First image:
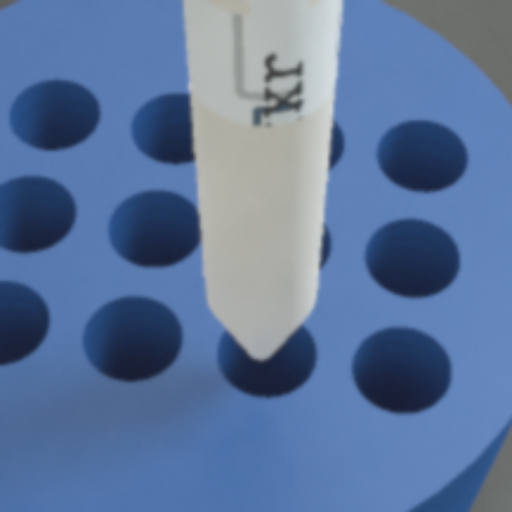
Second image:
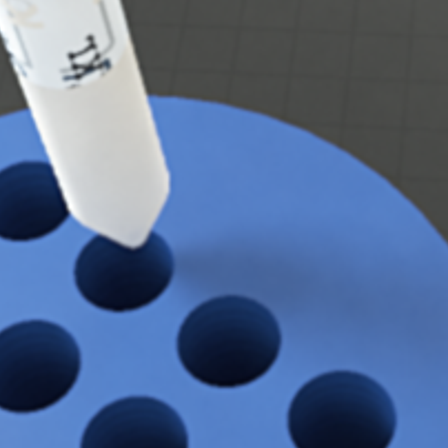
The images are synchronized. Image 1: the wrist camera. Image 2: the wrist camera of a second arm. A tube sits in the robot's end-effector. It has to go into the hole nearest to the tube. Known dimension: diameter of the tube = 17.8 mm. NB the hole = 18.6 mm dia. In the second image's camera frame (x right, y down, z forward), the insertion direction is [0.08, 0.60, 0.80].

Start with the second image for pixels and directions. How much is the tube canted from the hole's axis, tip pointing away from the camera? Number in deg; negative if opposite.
1
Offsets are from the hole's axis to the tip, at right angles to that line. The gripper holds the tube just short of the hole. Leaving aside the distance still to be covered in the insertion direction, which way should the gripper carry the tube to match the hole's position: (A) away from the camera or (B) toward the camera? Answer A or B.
B
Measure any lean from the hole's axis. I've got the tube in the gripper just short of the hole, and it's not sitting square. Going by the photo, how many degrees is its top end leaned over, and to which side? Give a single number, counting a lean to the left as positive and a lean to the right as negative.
2°
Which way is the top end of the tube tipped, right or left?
It's tipped left.
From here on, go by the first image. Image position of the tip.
(260,348)
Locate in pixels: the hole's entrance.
(267,353)
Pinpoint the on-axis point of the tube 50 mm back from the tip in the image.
(262,120)
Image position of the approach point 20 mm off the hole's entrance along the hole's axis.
(266,287)
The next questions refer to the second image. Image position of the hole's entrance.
(124,268)
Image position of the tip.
(134,236)
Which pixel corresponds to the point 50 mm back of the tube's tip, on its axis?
(78,70)
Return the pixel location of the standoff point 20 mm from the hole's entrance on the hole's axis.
(107,207)
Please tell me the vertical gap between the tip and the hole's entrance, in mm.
7 mm
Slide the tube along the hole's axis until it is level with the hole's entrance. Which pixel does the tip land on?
(139,256)
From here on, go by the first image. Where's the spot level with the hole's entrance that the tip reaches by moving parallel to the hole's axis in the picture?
(261,369)
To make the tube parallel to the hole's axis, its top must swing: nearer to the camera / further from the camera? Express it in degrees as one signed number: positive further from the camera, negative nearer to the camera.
-2
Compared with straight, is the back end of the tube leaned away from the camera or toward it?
Away from the camera
